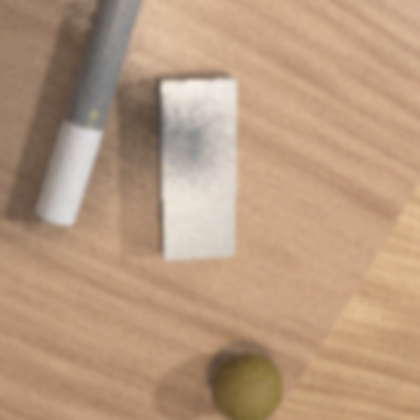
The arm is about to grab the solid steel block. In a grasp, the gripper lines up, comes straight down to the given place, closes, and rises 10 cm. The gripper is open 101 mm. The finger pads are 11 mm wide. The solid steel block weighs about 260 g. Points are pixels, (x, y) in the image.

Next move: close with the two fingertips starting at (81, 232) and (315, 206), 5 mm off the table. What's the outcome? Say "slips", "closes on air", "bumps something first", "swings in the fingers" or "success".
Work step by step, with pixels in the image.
Way in: clear.
The fingers overlap it by 10 mm from their tips.
Width at the pads: 29 mm
Once gripped, the pads press on it head-on.
Weight: about 260 g
Center of mass: (196, 167), 24 mm horizontally from the middle of where it's gripped
The pads can hold that.
Answer: success
